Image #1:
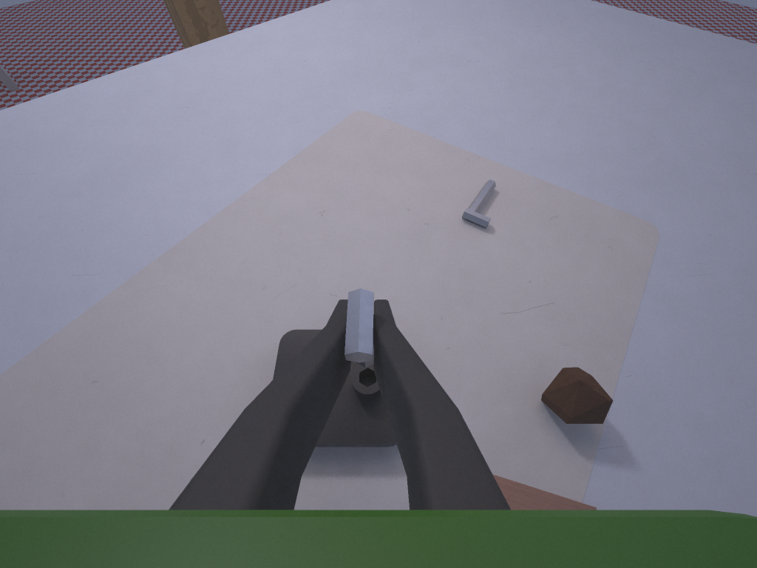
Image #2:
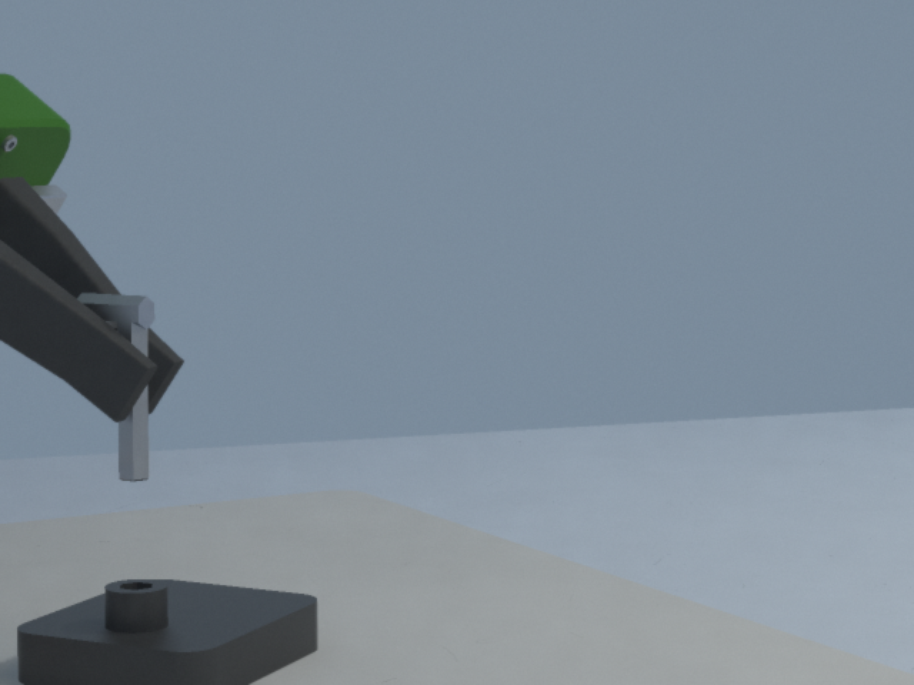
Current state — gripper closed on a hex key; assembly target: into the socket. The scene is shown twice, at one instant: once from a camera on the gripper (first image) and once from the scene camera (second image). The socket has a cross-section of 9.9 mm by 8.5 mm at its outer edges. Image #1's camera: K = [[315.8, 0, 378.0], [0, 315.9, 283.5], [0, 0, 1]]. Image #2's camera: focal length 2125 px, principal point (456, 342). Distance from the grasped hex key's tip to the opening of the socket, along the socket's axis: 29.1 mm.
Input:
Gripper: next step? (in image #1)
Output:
It's lined up and straight, so push it straight in.
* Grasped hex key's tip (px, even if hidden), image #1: (365, 357)
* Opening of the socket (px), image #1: (367, 377)
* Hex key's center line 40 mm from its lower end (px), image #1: (361, 315)
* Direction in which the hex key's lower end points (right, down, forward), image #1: [0.00, 0.54, 0.84]
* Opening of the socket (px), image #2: (136, 586)
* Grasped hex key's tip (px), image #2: (134, 479)
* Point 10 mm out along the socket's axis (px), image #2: (135, 549)
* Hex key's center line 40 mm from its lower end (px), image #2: (132, 329)
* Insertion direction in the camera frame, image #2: [0.00, 0.99, 0.11]
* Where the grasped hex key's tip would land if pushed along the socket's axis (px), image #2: (135, 586)
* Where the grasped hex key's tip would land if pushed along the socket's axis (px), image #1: (367, 377)
